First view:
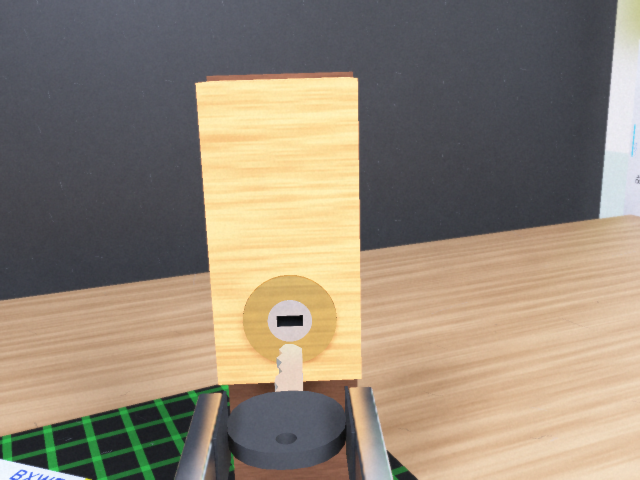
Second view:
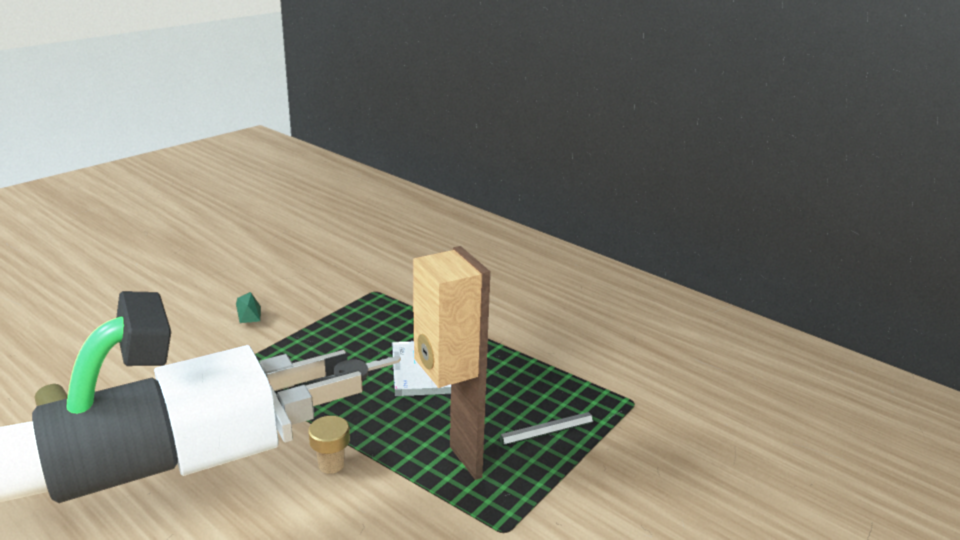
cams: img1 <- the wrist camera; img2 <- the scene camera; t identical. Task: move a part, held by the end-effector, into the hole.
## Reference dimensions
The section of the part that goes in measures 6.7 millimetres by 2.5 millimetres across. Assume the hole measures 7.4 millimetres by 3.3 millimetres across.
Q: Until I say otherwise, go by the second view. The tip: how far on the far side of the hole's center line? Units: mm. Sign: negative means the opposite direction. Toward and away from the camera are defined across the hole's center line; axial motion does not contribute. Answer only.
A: 0
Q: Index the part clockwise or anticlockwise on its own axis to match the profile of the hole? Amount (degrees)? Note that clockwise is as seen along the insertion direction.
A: 0.0°
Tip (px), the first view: (289, 348)
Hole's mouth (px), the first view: (289, 320)
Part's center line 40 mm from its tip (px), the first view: (286, 433)
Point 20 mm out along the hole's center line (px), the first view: (289, 350)
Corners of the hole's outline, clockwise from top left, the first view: (276, 316), (302, 315), (303, 325), (277, 326)
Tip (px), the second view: (400, 358)
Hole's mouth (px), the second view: (424, 351)
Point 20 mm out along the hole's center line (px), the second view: (399, 358)
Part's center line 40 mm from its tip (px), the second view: (348, 371)
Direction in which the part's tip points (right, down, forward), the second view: [0.88, -0.20, 0.44]
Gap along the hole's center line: 20 mm
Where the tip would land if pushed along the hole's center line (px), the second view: (424, 351)
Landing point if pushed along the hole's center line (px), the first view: (289, 319)
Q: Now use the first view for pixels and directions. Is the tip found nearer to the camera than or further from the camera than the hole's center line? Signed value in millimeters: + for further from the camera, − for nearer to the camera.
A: 0
